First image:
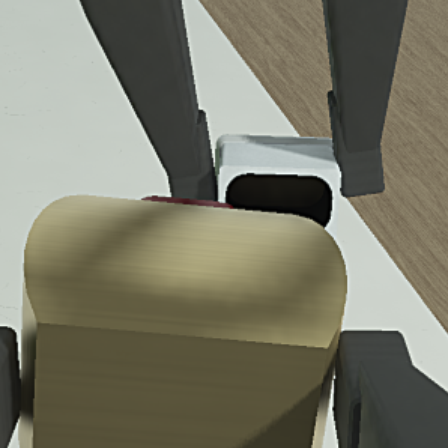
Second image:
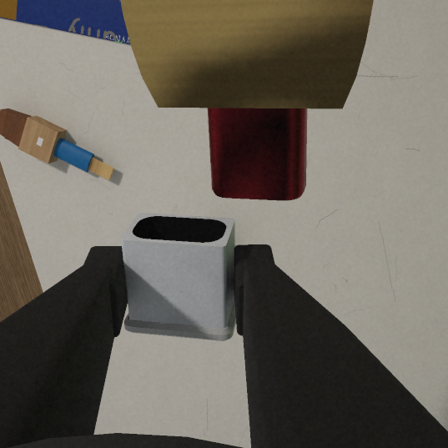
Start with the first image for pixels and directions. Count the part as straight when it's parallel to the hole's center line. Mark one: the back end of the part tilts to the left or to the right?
right
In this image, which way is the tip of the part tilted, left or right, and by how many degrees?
Left, 2 degrees
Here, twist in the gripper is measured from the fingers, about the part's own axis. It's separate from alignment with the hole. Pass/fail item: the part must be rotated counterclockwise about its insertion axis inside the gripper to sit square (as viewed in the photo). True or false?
True
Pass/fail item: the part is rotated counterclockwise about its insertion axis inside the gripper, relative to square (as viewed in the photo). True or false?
False
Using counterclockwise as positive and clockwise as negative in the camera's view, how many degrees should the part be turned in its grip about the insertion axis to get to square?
+6°
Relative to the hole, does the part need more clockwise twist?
No.
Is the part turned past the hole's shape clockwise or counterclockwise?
clockwise
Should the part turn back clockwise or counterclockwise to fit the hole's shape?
counterclockwise
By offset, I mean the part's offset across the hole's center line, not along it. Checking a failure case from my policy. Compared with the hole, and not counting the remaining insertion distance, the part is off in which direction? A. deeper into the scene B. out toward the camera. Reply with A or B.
A
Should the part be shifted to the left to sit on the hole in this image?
No
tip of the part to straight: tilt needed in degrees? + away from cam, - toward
+2°
